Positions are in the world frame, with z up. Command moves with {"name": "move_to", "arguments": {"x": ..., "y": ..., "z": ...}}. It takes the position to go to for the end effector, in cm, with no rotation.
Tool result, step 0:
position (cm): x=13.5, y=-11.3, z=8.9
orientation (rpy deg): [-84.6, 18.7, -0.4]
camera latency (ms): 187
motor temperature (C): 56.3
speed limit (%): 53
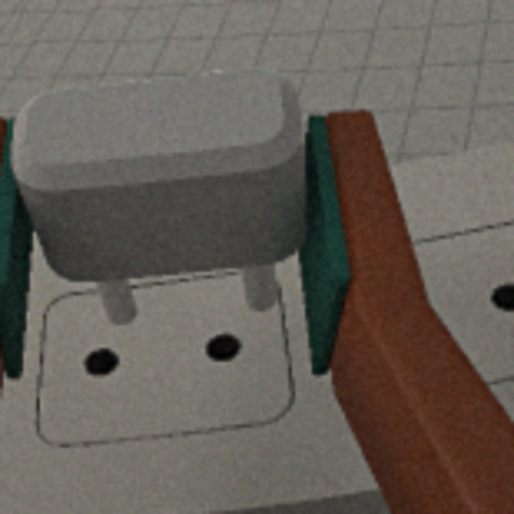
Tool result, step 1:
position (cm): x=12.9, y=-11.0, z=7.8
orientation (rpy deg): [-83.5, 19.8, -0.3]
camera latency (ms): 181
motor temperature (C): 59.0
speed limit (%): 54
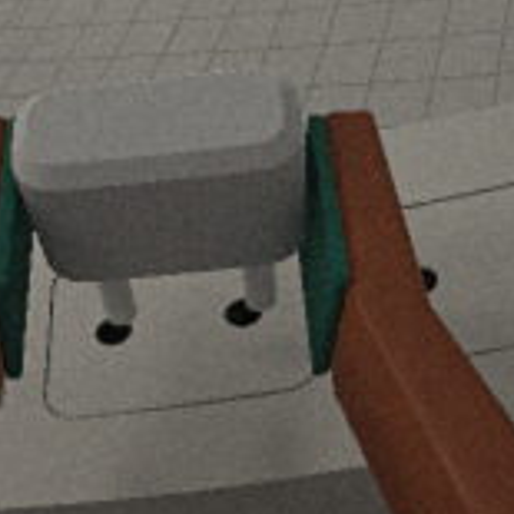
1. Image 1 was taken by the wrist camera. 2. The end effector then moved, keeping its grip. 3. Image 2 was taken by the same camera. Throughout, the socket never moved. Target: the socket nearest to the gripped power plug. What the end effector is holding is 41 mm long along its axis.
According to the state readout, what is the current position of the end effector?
x=12.9, y=-11.0, z=7.8
